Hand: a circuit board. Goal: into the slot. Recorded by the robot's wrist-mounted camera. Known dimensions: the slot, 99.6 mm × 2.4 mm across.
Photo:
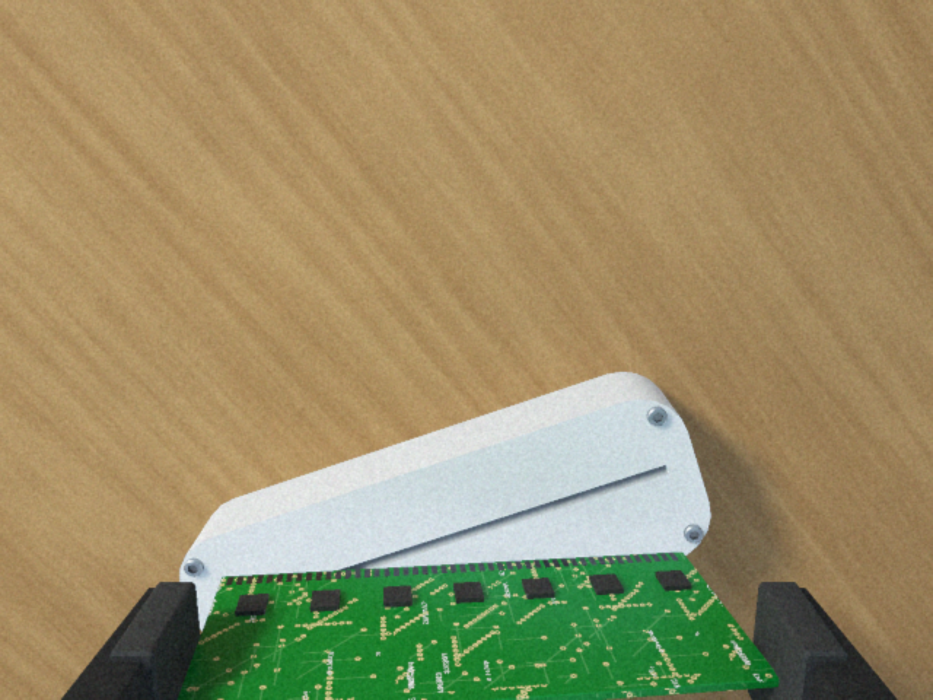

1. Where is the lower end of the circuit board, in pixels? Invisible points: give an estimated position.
x=458, y=566
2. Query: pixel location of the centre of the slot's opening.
x=458, y=536
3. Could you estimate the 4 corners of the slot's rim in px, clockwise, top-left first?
x=264, y=593, x=658, y=467, x=661, y=476, x=268, y=602
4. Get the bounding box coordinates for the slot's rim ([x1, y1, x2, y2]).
[264, 467, 661, 602]
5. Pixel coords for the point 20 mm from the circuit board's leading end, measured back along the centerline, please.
x=469, y=616
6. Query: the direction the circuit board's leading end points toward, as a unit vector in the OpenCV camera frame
[-0.11, -0.23, 0.97]
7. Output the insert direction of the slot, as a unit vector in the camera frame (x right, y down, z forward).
[0.00, -0.26, 0.96]
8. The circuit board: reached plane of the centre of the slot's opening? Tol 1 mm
No
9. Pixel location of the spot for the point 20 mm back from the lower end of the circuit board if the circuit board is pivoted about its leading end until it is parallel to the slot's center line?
x=457, y=620
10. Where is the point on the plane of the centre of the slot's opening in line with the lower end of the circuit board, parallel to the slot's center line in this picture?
x=459, y=536
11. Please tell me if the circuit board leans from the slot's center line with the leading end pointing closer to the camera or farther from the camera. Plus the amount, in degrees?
2 deg farther
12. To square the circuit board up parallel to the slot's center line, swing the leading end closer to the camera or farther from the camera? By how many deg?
2 deg closer
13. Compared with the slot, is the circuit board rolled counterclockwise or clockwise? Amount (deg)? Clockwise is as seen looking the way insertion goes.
19 deg clockwise
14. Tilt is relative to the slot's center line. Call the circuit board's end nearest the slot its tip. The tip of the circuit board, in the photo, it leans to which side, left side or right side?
left
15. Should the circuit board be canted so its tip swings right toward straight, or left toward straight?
Right
